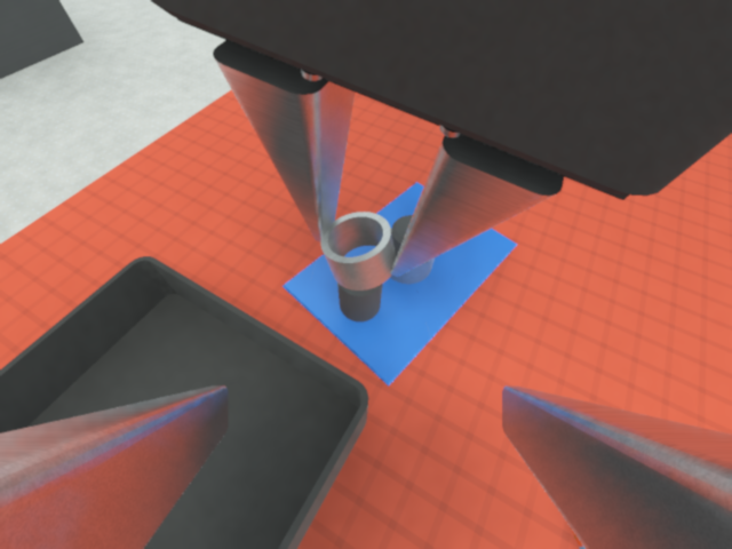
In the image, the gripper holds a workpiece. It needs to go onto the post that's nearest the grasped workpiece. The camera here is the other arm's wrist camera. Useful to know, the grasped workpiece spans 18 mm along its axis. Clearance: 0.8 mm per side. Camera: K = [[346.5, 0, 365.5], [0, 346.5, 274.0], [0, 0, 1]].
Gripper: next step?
Tilt the workpiece's tail end 13 degrees right and 6 degrees toward the camera, pivoting on its leading end. Shift the workpiece 1.8 mm left and 0.7 mm toward the camera. Then slide it straight on.
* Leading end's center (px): (364, 264)
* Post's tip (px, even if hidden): (360, 273)
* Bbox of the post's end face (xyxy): [341, 258, 379, 290]
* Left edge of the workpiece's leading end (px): (332, 268)
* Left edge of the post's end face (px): (340, 273)
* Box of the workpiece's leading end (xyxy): [332, 241, 396, 290]
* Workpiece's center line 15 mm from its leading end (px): (357, 241)
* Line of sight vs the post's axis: 34 degrees
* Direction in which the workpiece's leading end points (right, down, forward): [0.20, 0.63, 0.75]
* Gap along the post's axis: 6.5 mm
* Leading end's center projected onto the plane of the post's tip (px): (364, 272)
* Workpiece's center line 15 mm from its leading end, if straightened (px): (364, 243)
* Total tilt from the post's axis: 14 degrees
